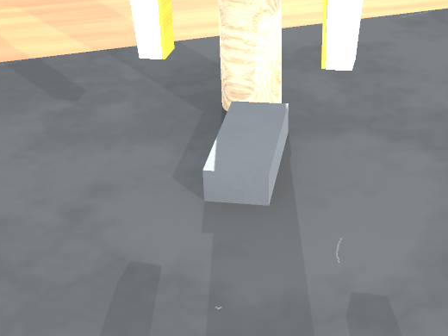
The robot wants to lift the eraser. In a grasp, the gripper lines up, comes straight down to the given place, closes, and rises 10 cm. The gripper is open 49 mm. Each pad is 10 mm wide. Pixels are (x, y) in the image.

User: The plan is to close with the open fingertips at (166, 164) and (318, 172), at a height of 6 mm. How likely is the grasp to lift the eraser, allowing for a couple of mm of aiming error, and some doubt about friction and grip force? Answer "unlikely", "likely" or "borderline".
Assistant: likely
